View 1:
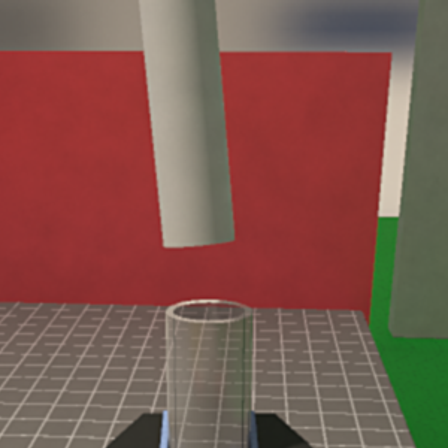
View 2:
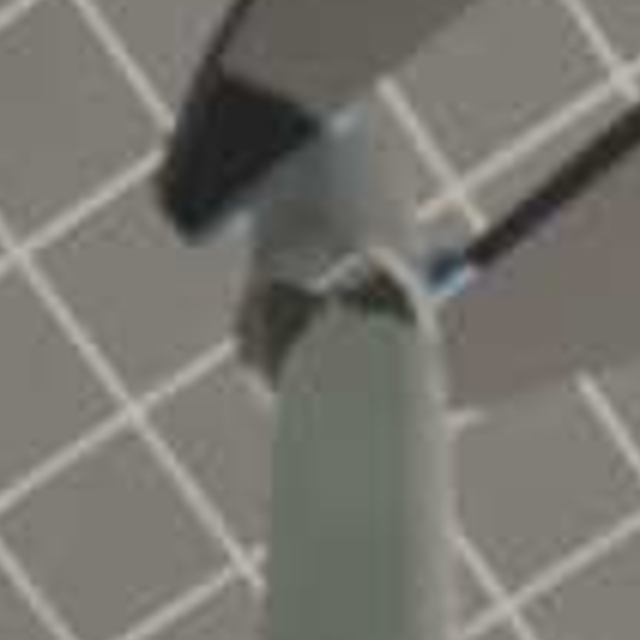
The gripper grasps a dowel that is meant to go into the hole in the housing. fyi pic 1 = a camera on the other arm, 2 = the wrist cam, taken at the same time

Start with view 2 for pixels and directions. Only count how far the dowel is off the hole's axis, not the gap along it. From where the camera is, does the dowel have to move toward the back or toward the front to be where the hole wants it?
front
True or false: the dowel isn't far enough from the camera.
False
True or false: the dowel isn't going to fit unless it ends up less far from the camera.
True
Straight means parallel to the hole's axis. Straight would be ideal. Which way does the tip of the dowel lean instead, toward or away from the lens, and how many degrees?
Toward the lens, 7.6°
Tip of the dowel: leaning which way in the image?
Right
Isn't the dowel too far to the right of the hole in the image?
Yes
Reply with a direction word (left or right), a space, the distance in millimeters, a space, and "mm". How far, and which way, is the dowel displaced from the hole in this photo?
right 1.5 mm
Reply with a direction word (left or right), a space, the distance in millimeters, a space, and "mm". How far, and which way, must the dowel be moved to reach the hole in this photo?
left 1.5 mm
